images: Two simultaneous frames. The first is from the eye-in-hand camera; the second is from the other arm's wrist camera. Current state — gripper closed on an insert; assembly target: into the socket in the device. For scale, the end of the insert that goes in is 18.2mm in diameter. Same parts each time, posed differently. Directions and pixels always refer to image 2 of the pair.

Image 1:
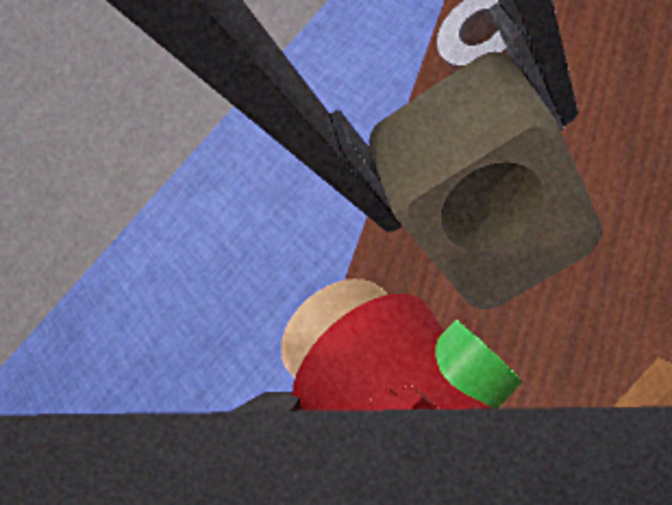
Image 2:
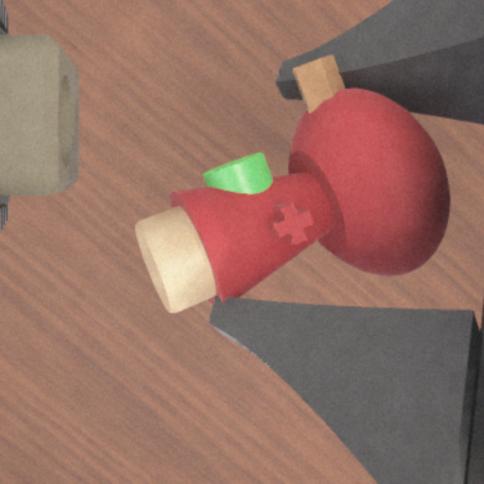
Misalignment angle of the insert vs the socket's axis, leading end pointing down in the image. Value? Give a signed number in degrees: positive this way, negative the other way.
20.8

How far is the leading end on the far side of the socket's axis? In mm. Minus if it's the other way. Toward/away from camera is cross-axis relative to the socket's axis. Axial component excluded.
-12

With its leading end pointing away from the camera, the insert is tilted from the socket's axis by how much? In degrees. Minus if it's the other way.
-9.1
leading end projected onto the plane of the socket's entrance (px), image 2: (56, 268)

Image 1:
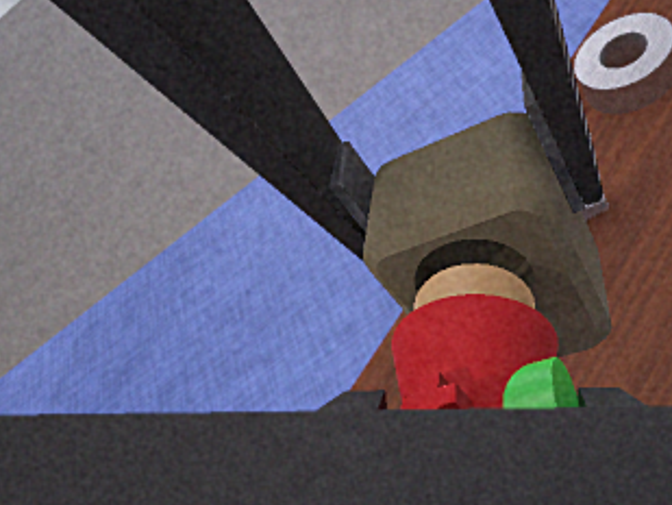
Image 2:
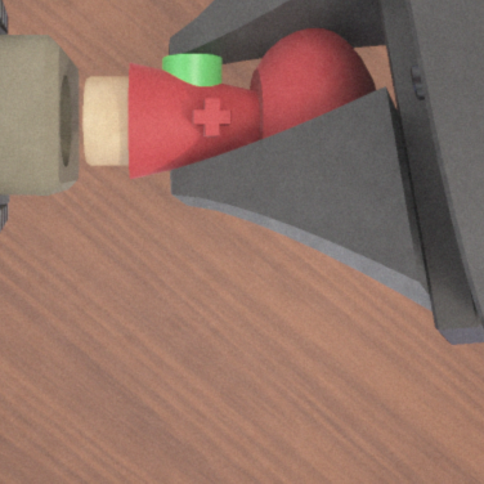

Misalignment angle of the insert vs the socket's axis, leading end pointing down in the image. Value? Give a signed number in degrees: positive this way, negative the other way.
0.0

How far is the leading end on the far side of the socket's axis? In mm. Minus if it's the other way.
0

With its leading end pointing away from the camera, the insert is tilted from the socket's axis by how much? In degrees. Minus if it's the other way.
-0.1
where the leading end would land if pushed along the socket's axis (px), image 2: (65, 121)

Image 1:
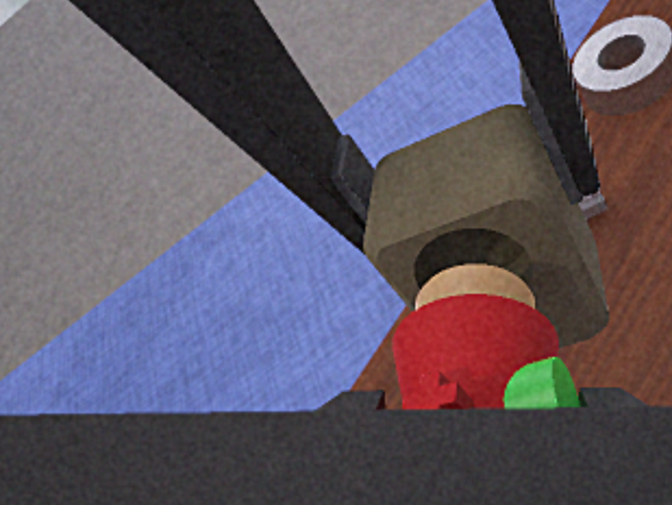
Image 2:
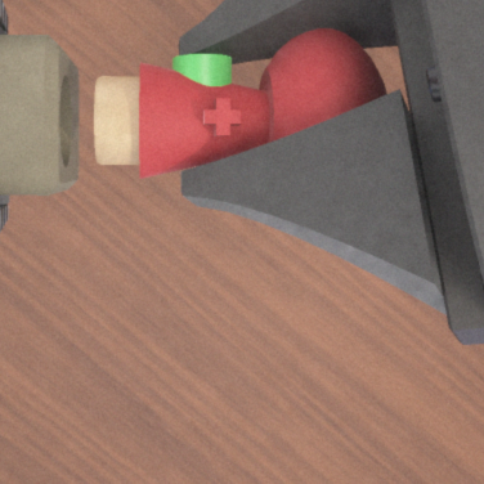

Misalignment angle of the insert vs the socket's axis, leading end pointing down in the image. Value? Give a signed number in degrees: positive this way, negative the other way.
-0.1

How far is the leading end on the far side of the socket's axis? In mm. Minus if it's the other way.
0

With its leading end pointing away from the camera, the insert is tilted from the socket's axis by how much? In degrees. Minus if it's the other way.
-0.1
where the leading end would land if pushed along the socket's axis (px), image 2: (66, 120)
